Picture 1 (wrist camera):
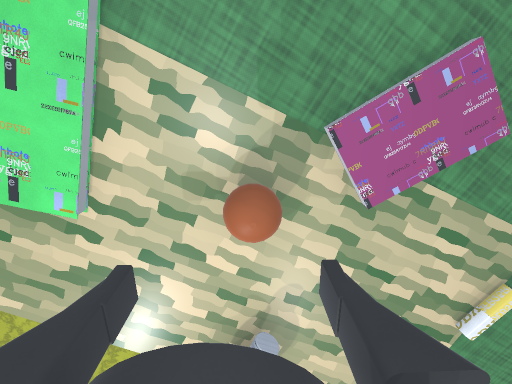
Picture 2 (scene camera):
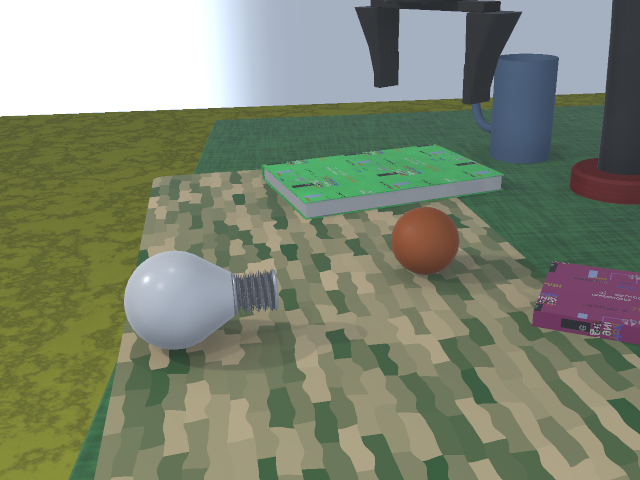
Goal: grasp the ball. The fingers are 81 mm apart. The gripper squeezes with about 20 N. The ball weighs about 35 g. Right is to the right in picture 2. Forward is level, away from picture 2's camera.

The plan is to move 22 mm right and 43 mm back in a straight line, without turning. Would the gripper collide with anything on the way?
No
